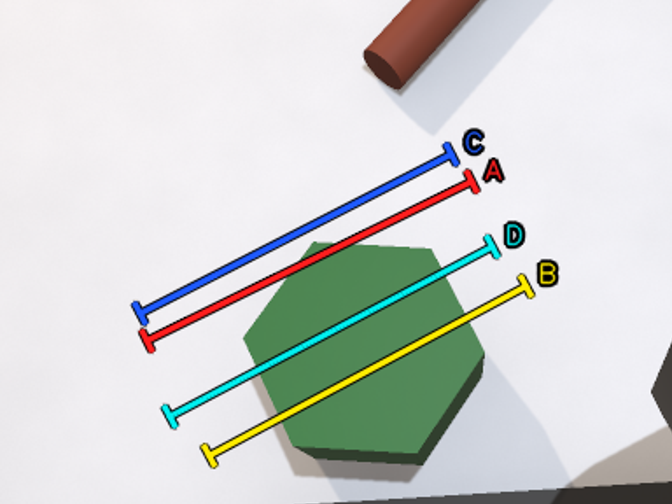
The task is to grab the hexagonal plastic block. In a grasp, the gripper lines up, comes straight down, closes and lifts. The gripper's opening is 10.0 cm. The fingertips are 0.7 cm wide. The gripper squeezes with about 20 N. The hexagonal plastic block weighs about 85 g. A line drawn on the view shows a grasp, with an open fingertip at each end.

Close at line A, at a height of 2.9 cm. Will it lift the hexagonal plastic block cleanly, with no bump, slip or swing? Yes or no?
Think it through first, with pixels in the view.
Open fingertips: (146, 340) and (471, 181)
Way in: clear.
The fingers overlap it by 0.6 cm from their tips.
They only catch its edge, so the first finger pushes it aside.
Answer: No
